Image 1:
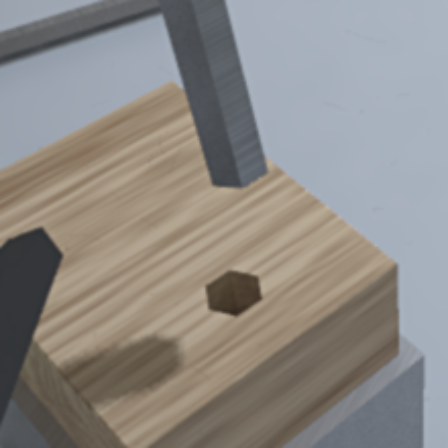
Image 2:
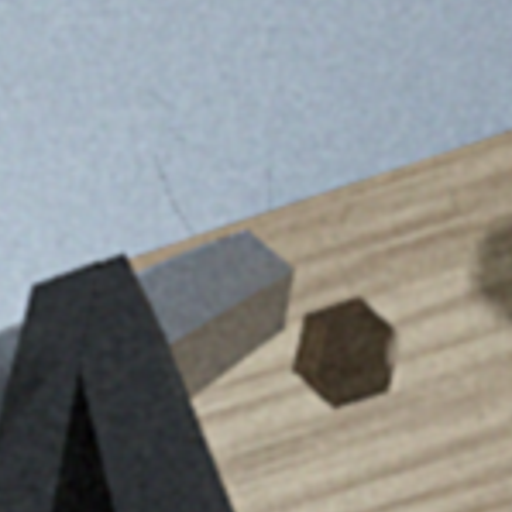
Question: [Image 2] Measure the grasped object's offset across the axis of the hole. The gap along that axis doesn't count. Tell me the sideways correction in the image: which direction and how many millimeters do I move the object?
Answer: Right, 3 mm
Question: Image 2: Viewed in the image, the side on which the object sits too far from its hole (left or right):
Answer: Left
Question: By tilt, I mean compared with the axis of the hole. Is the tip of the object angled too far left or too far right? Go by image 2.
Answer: Too far left
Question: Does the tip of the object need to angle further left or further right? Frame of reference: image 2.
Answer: Further right
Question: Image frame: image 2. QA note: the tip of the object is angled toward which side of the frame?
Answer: Left
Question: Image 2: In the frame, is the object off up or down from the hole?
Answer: up
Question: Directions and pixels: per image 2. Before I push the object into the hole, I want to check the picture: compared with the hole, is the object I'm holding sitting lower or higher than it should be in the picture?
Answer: higher
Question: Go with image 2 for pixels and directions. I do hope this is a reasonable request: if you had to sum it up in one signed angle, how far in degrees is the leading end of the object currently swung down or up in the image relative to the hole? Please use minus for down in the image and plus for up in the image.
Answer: +10°
